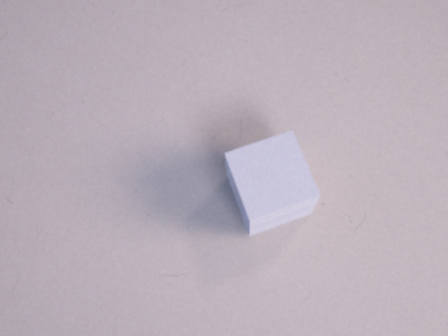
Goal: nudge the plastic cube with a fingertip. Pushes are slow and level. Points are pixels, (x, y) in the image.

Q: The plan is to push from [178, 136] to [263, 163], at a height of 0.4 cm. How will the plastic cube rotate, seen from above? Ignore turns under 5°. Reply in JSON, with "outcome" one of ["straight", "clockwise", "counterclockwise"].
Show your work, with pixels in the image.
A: In the image, it goes mostly right.
The center of mass is at [270, 185]. Projected to the push's height, it's at [269, 191].
The push's line passes above the center of mass.
Pushing right, above the center of mass, turns it clockwise.
Answer: {"outcome": "clockwise"}
